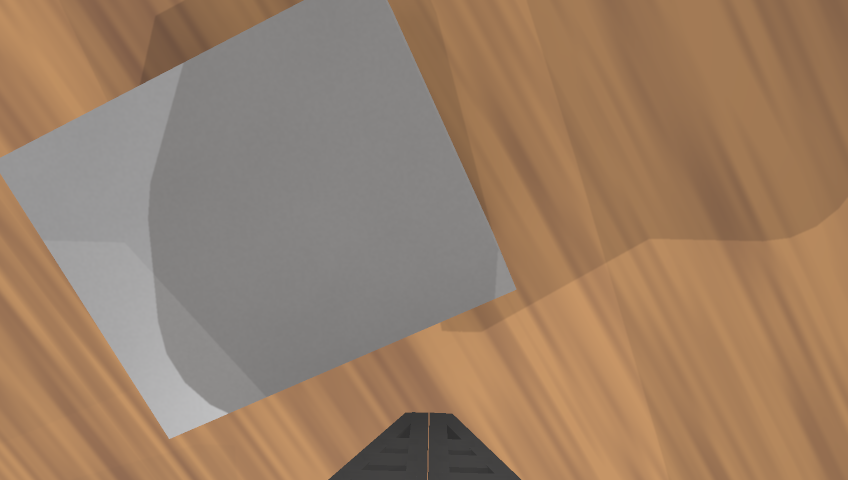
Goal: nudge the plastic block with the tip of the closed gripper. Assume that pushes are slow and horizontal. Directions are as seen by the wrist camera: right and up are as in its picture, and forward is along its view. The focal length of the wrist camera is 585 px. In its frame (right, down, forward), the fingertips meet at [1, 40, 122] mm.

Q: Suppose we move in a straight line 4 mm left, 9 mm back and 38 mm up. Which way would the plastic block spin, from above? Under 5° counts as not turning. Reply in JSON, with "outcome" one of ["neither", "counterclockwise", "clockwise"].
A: {"outcome": "counterclockwise"}

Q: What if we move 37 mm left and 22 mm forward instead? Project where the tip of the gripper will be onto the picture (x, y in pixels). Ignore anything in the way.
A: [277, 404]

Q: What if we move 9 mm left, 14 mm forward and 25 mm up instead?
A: [389, 305]

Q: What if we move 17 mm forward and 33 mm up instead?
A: [428, 272]

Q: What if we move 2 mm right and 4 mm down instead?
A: [438, 455]

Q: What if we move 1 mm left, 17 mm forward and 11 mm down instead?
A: [424, 457]
